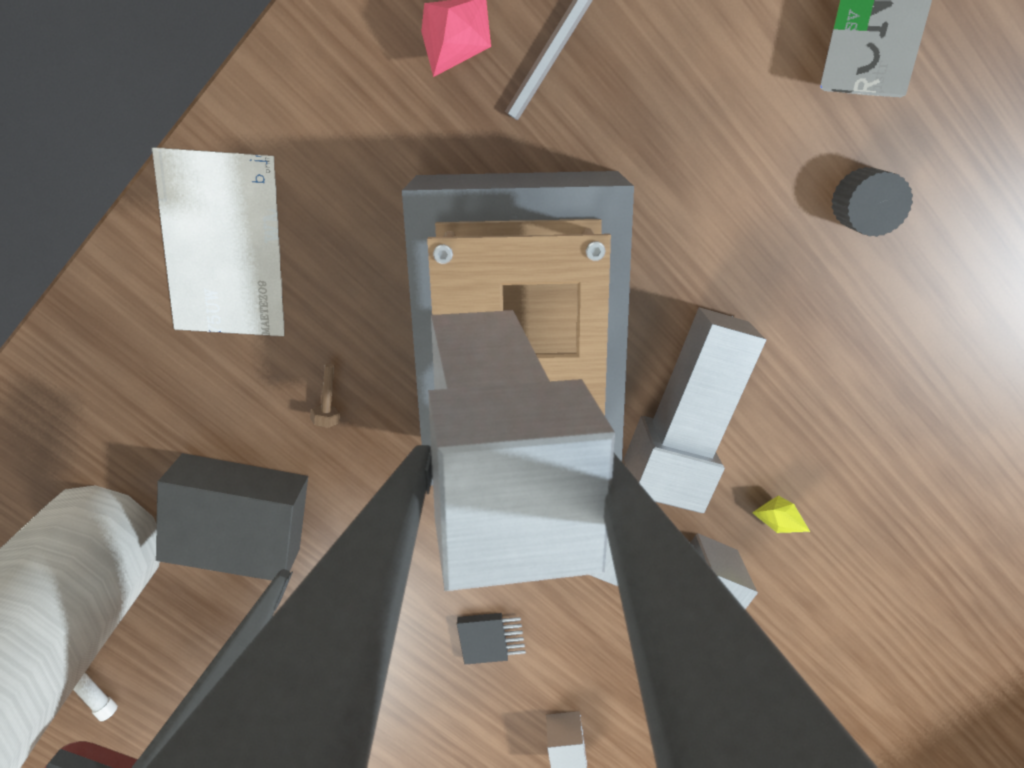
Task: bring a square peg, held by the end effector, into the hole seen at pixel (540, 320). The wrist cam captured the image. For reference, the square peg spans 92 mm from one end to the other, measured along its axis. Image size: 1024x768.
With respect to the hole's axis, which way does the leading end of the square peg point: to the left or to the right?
Left
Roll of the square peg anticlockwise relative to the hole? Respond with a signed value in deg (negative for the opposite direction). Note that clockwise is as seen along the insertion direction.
-1
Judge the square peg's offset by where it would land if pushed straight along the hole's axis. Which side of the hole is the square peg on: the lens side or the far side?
the lens side
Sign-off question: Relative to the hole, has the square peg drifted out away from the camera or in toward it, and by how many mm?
In toward the camera, 3.5 mm
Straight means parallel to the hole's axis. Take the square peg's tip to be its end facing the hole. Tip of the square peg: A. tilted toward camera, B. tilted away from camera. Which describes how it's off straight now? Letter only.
A
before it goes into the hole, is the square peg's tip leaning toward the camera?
yes
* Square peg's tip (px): (473, 350)
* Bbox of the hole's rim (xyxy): [502, 284, 577, 356]
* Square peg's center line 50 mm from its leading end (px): (496, 423)
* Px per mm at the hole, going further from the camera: 2.5
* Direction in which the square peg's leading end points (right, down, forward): [-0.17, -0.42, 0.89]
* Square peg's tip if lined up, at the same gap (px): (544, 361)
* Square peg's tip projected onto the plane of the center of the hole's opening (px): (478, 311)
